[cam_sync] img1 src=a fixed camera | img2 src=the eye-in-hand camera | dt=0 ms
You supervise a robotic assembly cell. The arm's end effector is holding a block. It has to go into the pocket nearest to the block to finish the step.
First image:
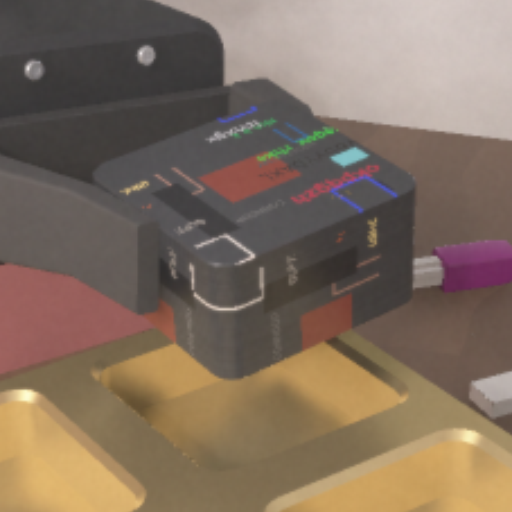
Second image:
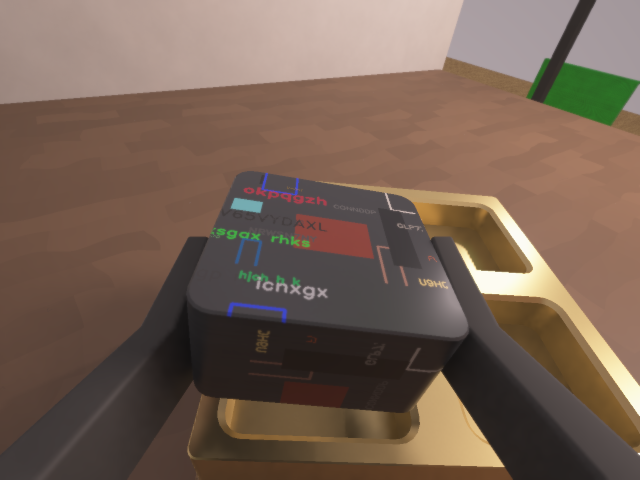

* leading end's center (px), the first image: [257, 289]
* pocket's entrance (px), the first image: [247, 379]
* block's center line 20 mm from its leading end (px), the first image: [253, 216]
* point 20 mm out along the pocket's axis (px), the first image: [247, 308]
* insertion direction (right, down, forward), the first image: [0.02, 0.78, 0.62]
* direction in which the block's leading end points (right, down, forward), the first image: [0.07, 0.72, 0.69]
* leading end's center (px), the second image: [310, 313]
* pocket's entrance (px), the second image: [320, 345]
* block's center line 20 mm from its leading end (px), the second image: [323, 265]
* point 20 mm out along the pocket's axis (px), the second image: [326, 311]
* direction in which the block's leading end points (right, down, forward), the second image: [-0.19, 0.78, 0.59]
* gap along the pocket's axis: 22.3 mm
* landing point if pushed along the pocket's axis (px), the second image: [305, 352]
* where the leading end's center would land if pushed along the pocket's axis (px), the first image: [257, 368]
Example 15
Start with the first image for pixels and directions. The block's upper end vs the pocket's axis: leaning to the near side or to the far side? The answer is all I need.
near side
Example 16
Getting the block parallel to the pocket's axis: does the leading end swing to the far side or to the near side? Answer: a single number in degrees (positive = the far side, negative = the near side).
-5
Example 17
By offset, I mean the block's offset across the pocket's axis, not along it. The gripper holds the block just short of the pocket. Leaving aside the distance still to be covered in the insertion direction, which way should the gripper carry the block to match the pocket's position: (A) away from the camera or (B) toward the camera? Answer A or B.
B
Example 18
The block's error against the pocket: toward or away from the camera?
Away
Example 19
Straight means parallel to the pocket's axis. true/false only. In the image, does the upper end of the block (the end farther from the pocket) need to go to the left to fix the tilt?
false
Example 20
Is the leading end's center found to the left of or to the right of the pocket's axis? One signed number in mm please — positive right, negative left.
2.6
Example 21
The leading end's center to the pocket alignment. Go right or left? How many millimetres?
2.6 mm left
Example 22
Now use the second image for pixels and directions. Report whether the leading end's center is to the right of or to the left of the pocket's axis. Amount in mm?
4.8 mm left
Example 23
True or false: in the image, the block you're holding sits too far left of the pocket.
True
